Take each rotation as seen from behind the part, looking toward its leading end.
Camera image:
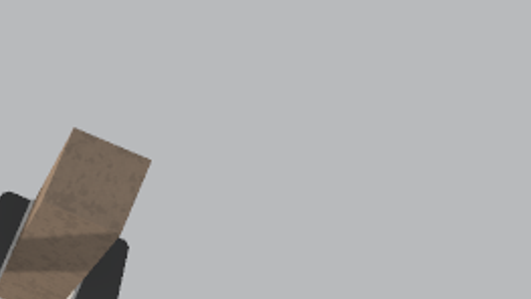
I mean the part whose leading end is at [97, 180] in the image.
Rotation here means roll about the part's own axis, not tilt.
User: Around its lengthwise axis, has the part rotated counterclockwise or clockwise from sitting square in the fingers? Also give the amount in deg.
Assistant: 0°
